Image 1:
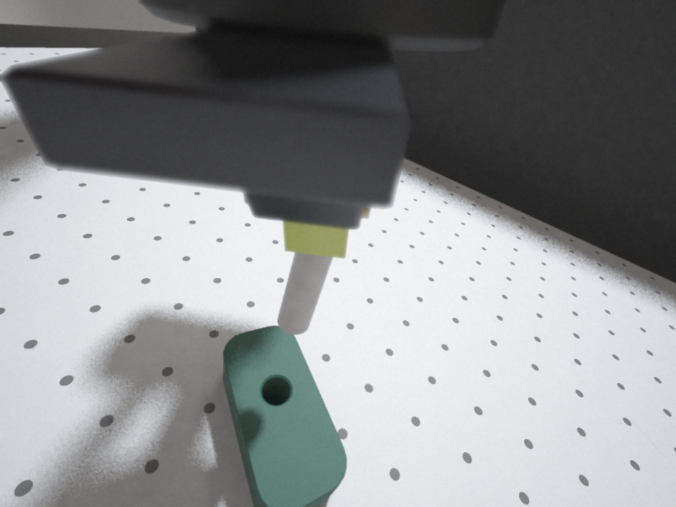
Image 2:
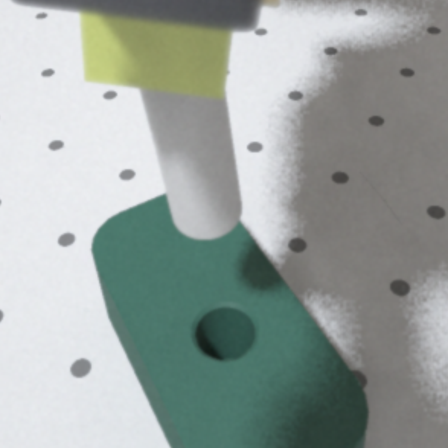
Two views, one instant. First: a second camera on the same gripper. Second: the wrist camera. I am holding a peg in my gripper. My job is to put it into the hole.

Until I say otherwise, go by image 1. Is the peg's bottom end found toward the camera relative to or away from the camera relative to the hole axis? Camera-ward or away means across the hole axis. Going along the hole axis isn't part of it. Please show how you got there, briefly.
Image 1: lower end at [292, 324], hole at [276, 390]
Image 2: lower end at [208, 213], hole at [225, 330]
Let g be the gap along the axis, d the offset away from image 1's camera, and s the offset to the right in image 1
s ≈ 0.4 mm
In image 1 it looks 24.5 mm out along the axis: 0.44 g + 0.9 d = 24.5
In image 2 it looks 20.5 mm out along the axis: 0.55 g - 0.83 d + 0.11 s = 20.5
Solving: g = 45.0 mm, d = 5.2 mm
Answer: away
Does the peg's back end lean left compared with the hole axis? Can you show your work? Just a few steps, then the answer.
Lower end at [292, 324]
30 mm back along its center line: [310, 265]
If it were straight, that would be at [305, 270]
The difference has a component of 4.1 px right
At about 2.93 px/mm, that's 4.1 / 2.93 = 1.4 mm
Its back end leans asin(1.4 / 30) = 3° that way, so its lower end points left
Answer: no
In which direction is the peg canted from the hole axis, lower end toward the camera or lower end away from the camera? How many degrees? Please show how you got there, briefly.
If it were straight, the peg would be seen about 37° from end-on
It's seen about 43° from end-on
Its back end leans 43 - 37 = 6° away from the camera, so its lower end points toward the camera
Answer: toward, 6°
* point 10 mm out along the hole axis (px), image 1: [278, 379]
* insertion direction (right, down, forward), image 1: [-0.23, 0.74, 0.63]
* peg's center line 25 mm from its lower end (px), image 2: [189, 121]
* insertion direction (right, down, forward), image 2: [0.07, 0.78, 0.62]
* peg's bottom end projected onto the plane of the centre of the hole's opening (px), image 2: [221, 351]
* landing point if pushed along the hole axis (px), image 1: [279, 379]
